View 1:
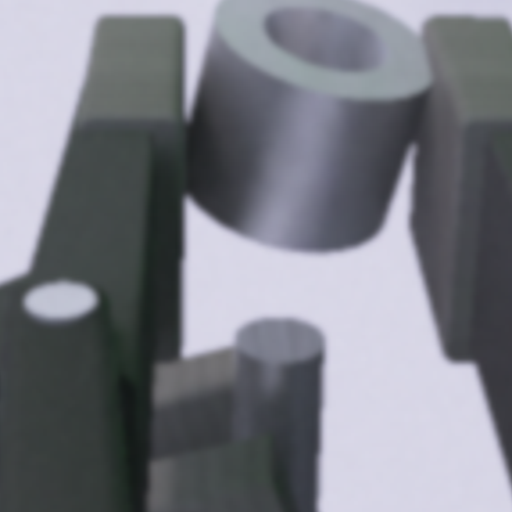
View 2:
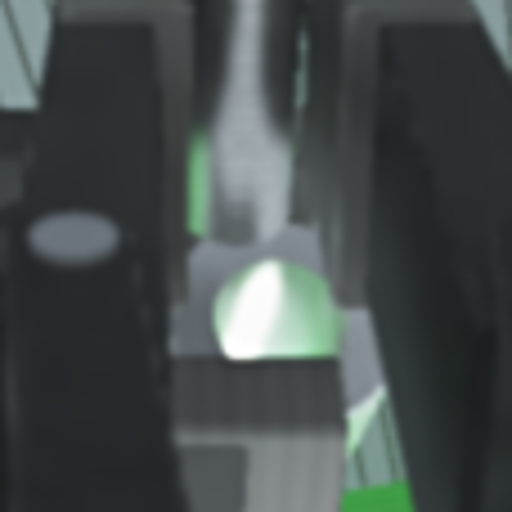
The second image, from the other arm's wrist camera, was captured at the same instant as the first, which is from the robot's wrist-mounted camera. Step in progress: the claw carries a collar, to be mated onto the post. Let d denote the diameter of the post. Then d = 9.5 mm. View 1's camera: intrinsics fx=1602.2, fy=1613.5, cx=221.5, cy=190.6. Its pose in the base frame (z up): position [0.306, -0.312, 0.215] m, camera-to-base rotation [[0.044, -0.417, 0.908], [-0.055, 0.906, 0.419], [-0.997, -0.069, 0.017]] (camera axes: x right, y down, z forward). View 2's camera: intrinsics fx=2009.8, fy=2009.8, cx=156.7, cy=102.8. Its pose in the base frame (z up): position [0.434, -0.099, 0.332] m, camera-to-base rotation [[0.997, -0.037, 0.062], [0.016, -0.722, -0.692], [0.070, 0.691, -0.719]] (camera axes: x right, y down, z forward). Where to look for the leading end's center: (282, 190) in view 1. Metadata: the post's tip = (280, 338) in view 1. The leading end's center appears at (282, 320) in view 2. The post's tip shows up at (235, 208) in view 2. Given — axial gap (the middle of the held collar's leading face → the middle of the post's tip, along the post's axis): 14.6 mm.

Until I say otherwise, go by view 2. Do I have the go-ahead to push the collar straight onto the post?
Not yet. Swing the collar's back end 9° to the right and 12° nearer to the camera, pivoting on its leading end. Shift the collar 5 mm to the left. Then guide it straight on.
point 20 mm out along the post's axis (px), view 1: (284, 161)
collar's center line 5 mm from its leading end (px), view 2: (271, 346)
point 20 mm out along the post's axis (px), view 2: (226, 359)
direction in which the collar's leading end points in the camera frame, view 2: [0.15, -0.59, -0.79]
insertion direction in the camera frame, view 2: [0.01, -0.75, -0.66]
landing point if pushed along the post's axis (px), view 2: (291, 207)
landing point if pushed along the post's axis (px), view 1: (278, 315)
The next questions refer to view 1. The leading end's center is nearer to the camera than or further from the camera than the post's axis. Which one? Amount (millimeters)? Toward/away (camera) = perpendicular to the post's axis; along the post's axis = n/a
5 mm further
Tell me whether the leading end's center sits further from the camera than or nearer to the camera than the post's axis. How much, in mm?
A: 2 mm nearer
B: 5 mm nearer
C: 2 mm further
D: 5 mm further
D
